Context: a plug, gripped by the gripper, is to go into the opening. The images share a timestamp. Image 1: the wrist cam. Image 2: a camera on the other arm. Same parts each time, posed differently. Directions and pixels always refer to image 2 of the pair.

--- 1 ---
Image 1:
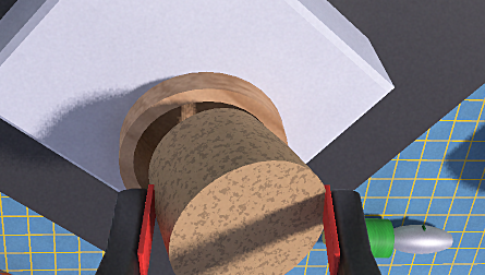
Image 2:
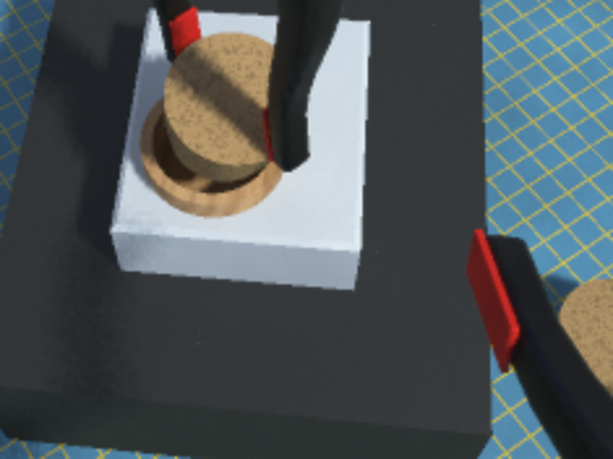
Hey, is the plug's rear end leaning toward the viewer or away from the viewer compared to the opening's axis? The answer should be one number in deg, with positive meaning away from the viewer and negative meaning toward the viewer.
-13.1
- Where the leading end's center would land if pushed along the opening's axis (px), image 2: [222, 136]
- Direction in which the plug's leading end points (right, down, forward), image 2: [-0.09, 0.32, 0.94]

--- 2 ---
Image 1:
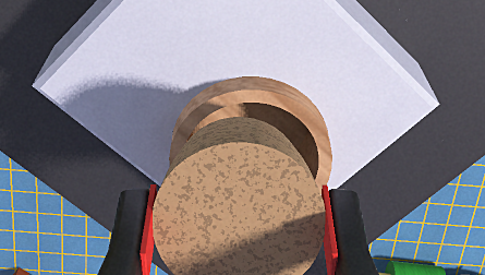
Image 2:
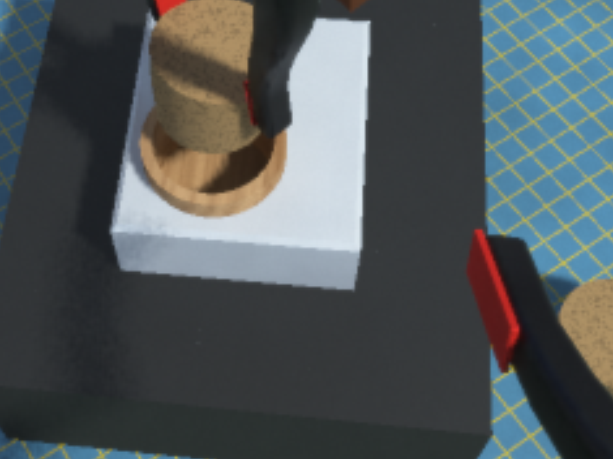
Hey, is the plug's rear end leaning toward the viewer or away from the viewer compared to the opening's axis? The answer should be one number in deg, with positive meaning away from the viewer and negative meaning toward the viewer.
+5.0
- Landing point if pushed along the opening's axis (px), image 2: [212, 127]
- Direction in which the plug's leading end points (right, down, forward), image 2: [-0.07, 0.60, 0.80]

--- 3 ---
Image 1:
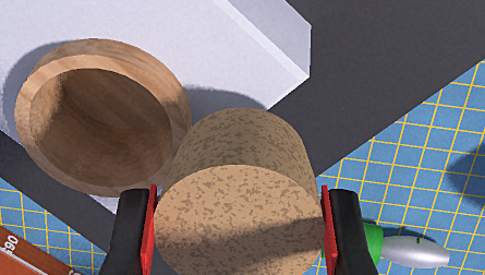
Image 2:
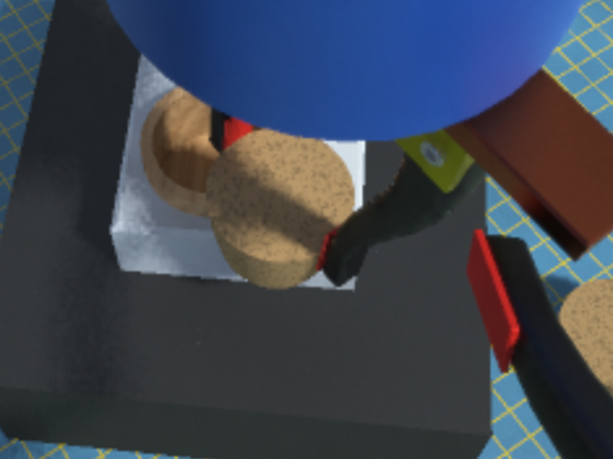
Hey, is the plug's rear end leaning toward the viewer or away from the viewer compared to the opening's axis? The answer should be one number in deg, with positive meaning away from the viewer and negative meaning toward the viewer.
-2.2
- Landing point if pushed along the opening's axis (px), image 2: [275, 236]
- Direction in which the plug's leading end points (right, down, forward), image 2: [0.03, 0.49, 0.87]
